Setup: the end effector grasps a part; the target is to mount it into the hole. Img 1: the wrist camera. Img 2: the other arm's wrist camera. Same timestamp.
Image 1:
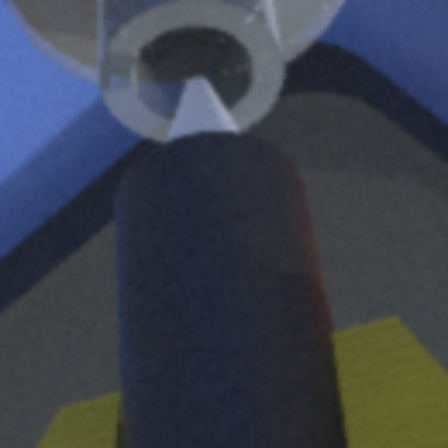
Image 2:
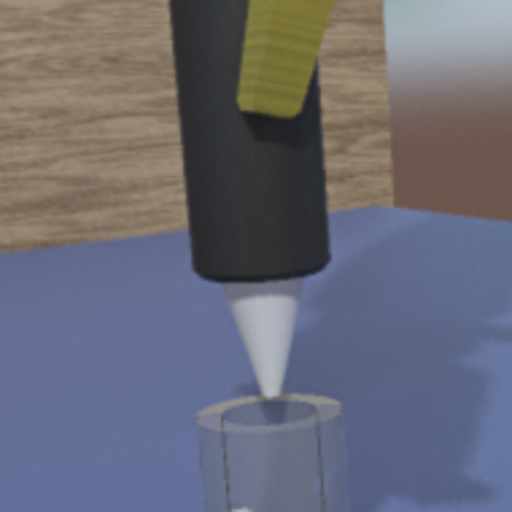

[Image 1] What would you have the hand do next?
It's lined up and straight, so slide it straight in.
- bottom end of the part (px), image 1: [197, 85]
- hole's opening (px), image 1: [192, 75]
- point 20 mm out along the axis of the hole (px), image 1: [208, 215]
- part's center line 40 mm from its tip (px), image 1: [236, 423]
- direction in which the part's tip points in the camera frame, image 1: [-0.12, -0.60, 0.79]
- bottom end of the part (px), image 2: [271, 394]
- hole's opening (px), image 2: [269, 412]
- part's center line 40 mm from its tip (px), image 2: [246, 68]
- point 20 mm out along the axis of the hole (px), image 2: [257, 255]
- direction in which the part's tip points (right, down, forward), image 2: [0.06, 0.97, 0.25]
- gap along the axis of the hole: 2 mm
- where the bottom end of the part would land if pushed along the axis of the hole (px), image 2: [273, 412]
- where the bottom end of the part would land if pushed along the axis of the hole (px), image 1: [195, 71]
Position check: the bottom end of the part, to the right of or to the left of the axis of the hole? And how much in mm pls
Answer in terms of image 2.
0 mm
